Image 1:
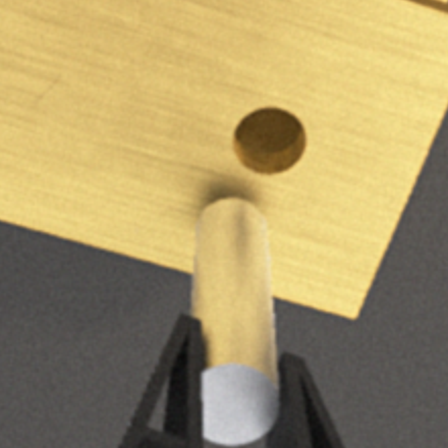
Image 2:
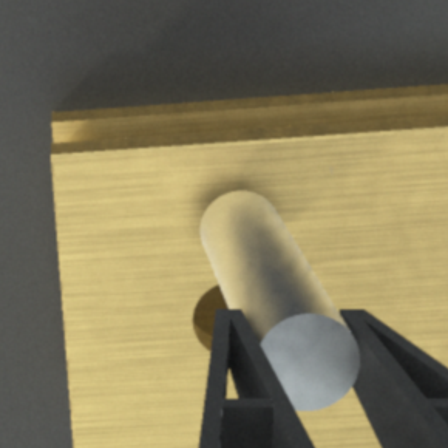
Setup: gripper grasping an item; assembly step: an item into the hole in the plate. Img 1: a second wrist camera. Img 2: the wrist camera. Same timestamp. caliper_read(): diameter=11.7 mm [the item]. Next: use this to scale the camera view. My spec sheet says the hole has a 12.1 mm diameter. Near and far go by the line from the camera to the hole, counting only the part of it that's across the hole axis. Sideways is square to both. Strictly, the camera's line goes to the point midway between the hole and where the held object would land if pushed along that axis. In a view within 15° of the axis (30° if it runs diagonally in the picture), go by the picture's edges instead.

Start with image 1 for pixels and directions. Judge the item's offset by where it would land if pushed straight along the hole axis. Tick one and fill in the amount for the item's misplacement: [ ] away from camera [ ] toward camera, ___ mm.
Away from camera, 13.6 mm

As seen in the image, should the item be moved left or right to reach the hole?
Right

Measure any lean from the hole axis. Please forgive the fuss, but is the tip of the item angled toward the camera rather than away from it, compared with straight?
No

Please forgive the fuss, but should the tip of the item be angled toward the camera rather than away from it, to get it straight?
Yes

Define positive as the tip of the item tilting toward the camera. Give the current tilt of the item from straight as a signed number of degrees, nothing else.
-2.3
